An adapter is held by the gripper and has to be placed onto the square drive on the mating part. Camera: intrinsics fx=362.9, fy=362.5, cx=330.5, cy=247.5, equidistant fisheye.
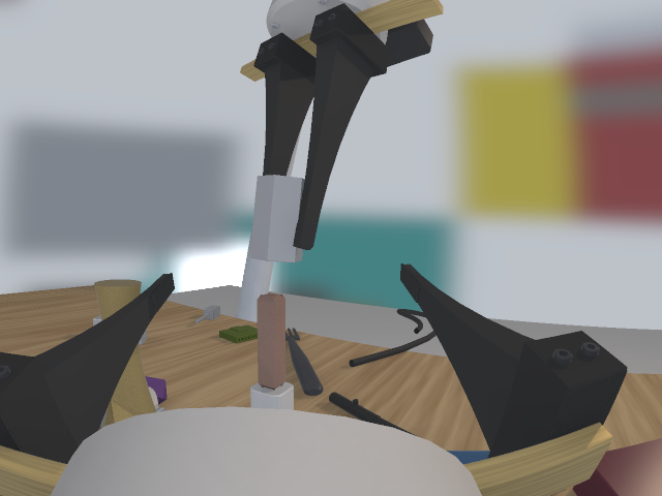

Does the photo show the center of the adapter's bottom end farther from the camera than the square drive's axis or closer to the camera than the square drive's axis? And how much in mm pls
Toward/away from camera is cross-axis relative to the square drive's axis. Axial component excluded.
Hard to tell from this view: somewhere between 5.0 mm closer and 6.0 mm farther. A closer look or another angle would help.
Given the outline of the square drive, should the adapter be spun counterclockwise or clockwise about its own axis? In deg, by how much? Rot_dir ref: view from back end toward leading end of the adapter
16.3 degrees counterclockwise
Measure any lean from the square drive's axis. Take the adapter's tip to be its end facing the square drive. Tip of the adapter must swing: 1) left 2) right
2
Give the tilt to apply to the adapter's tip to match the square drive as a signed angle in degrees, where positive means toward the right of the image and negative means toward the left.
+3.2°
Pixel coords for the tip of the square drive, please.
[271, 294]
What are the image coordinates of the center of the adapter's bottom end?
[276, 259]
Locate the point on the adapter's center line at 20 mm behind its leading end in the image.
[280, 213]
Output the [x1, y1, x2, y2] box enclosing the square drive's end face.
[259, 292, 283, 296]
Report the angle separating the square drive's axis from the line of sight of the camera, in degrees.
79.5
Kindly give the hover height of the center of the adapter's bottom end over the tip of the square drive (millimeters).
15.8
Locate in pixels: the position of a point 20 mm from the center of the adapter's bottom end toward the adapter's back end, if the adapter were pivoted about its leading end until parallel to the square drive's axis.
[277, 213]
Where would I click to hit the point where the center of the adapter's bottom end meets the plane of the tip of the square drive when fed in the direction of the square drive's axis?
[275, 295]
